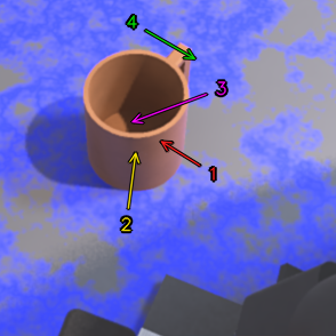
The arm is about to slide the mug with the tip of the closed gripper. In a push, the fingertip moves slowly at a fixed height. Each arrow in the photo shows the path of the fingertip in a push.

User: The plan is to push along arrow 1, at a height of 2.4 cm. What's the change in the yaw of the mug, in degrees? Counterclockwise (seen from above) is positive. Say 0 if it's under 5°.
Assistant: 0

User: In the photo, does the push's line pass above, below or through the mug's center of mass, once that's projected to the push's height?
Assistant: Through it

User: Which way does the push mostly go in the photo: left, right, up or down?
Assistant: left

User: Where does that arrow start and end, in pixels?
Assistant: From (199, 165) to (161, 141)
